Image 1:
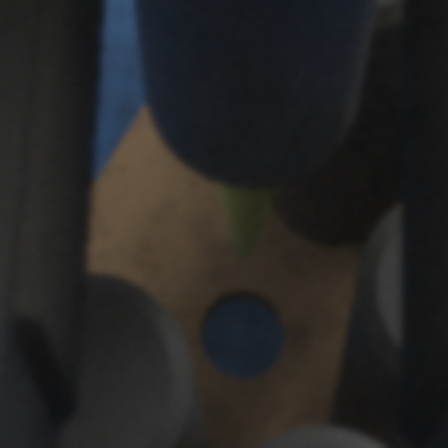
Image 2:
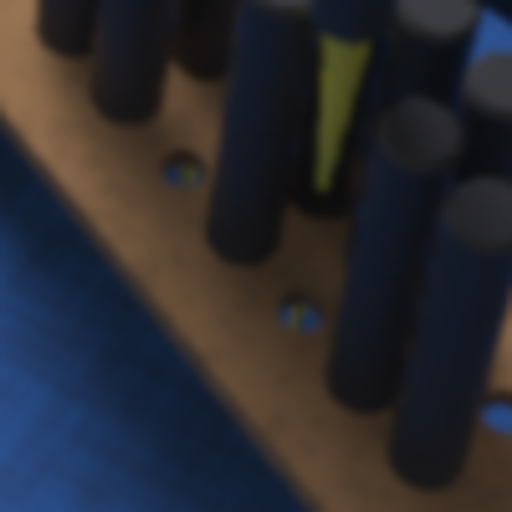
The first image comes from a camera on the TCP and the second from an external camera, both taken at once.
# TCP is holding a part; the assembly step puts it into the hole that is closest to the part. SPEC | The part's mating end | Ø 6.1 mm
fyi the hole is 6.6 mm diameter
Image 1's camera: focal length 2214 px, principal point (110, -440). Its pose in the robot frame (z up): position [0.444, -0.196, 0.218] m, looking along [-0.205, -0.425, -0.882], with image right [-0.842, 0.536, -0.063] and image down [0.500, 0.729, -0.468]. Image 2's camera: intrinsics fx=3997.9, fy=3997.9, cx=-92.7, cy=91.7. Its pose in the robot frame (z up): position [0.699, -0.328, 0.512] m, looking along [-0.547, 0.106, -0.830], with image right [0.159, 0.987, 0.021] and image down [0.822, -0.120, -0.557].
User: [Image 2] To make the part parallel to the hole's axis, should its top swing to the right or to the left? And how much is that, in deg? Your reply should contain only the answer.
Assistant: right, 1°
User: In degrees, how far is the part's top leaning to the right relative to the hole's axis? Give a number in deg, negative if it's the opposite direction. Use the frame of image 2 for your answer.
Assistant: -1
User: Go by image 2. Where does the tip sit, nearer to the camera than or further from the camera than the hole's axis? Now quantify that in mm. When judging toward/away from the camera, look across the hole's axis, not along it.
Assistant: further, 0.6 mm
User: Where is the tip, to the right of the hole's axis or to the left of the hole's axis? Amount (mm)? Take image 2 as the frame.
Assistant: left, 0.6 mm
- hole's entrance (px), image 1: (242, 333)
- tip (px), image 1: (244, 247)
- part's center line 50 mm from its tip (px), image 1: (253, 13)
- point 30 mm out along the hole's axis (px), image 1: (237, 260)
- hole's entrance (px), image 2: (301, 310)
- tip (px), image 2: (322, 186)
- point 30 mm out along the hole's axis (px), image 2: (325, 193)
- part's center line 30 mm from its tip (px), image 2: (345, 52)
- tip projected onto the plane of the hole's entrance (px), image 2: (298, 306)
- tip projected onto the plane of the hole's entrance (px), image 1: (248, 324)
